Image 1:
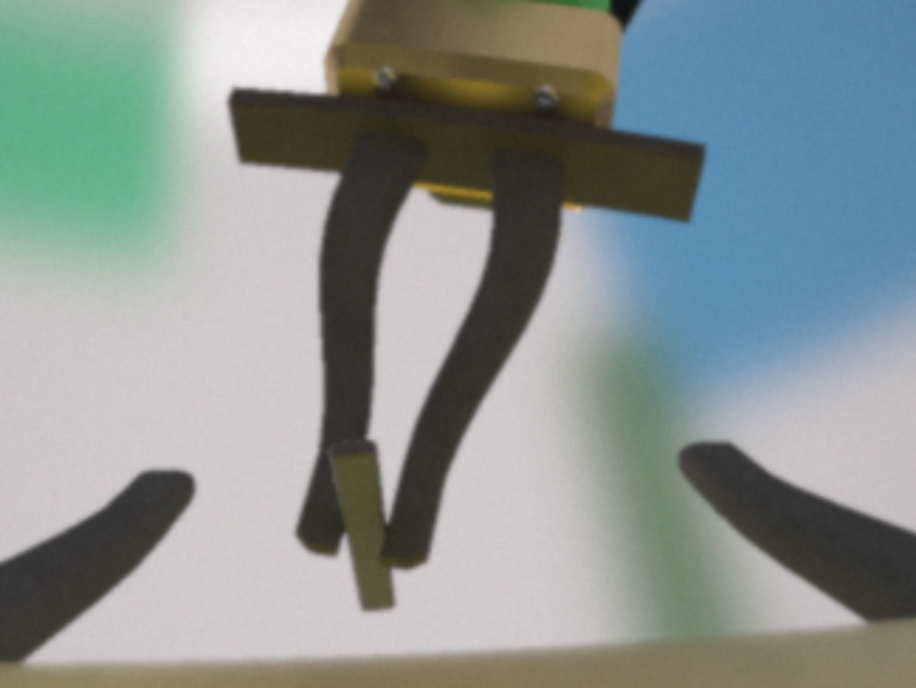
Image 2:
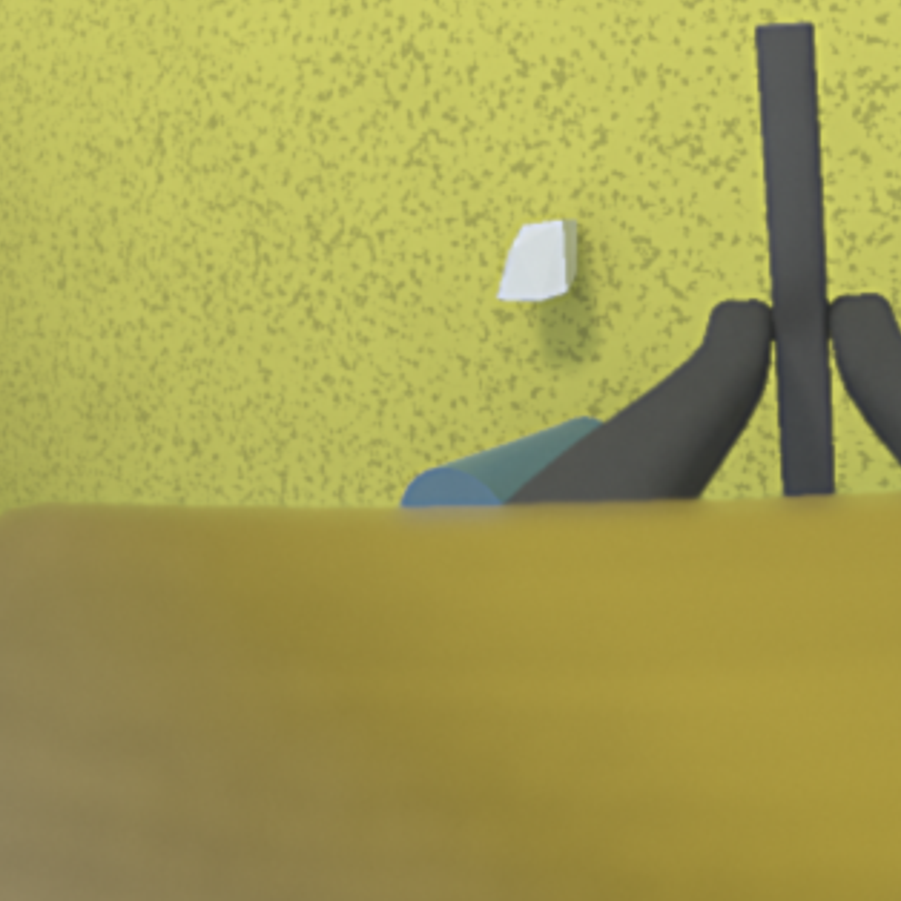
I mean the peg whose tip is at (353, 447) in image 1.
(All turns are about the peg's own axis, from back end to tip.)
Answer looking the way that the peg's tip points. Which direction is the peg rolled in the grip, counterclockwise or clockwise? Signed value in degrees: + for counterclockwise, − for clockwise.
-18
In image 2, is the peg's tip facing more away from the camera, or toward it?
Away
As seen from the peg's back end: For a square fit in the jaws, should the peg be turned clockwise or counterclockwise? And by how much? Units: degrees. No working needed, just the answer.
Counterclockwise, 18°
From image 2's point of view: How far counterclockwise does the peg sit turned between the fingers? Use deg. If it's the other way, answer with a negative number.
-18
